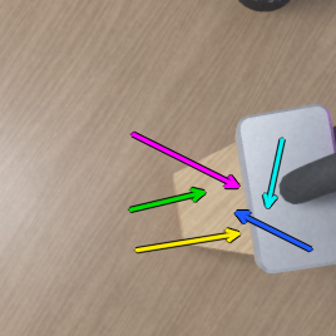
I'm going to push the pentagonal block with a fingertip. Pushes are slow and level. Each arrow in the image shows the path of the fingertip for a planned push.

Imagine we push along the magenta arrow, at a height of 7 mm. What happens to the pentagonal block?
It slides, and turns clockwise by about 20° (seen from above).
